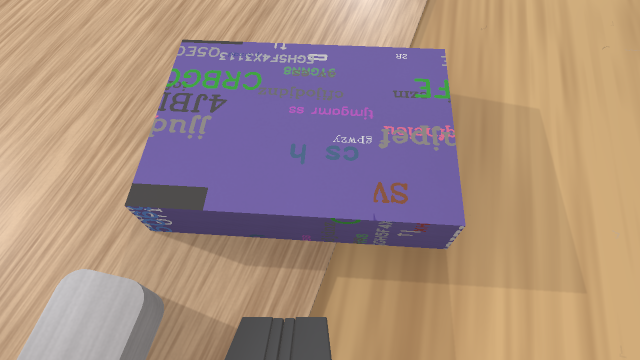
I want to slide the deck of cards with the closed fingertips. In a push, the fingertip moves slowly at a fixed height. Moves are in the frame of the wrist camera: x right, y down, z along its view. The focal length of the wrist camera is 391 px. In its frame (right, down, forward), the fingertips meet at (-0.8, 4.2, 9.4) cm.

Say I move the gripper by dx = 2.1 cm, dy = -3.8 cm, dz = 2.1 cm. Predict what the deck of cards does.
It slides, and turns counterclockwise by about 15° (seen from above).

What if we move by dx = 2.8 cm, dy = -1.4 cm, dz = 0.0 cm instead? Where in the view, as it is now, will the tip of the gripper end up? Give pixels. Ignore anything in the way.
(404, 298)

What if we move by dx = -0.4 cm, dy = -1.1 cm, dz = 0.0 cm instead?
(270, 307)
